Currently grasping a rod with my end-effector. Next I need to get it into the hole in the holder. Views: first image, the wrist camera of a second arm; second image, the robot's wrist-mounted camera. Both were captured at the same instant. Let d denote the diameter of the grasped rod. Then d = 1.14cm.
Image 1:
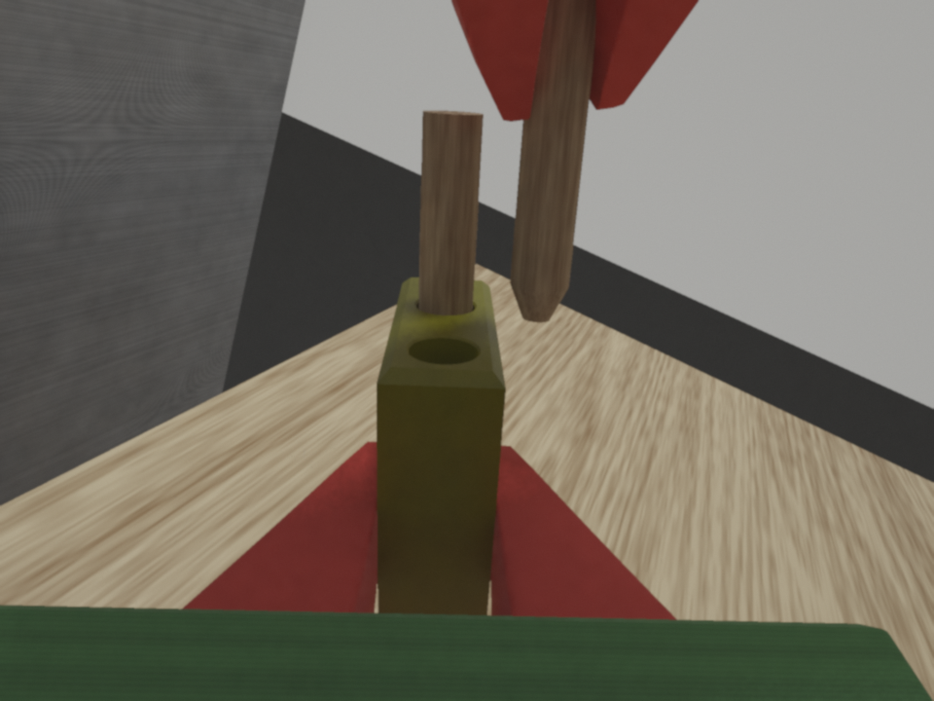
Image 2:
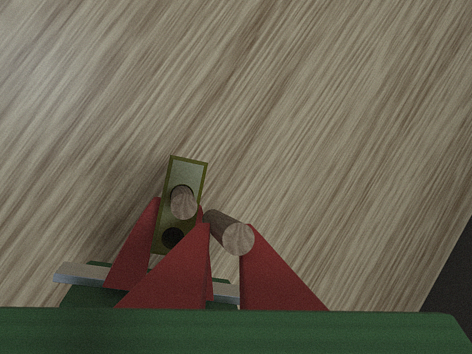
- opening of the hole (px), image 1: (443, 349)
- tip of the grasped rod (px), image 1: (536, 318)
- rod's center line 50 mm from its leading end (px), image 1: (562, 40)
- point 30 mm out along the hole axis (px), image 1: (450, 174)
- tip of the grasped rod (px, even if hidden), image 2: (210, 218)
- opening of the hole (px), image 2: (173, 238)
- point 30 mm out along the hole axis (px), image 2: (172, 254)
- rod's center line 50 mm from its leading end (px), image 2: (228, 231)
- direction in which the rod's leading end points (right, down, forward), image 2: [-0.21, 0.02, 0.98]
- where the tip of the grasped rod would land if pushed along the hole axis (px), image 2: (210, 218)
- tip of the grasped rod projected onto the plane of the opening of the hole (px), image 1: (535, 323)

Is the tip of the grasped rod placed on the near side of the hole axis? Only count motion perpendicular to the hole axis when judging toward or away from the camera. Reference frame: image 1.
no

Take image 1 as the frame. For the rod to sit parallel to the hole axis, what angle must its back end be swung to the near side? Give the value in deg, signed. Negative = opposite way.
5

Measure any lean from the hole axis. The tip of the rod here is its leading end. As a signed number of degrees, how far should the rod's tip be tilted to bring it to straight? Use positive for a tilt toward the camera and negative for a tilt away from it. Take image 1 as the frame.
-5°

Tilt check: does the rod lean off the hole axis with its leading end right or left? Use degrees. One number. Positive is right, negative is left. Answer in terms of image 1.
0

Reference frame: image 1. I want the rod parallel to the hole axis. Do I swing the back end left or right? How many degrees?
0°

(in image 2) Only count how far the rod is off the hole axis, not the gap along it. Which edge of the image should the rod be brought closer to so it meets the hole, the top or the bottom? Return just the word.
bottom
